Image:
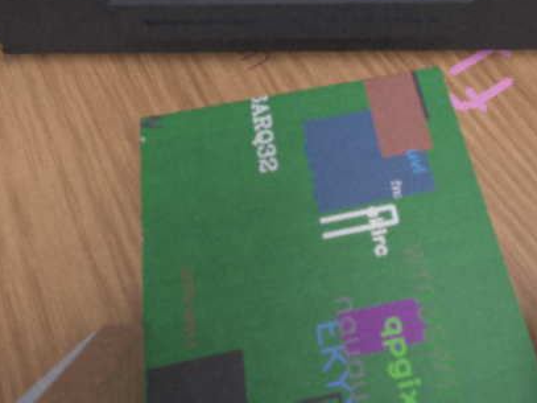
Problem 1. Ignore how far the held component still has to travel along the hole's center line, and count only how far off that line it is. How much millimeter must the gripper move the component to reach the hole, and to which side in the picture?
0.8 mm to the left

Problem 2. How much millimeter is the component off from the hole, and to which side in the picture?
0.8 mm to the right

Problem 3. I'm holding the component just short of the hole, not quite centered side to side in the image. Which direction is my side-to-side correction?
Leftward.

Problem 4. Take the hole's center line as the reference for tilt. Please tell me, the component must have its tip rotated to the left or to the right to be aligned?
To the right.

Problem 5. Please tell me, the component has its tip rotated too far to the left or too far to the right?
Too far to the left.

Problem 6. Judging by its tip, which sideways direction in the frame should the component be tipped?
Right

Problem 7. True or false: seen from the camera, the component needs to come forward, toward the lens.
True
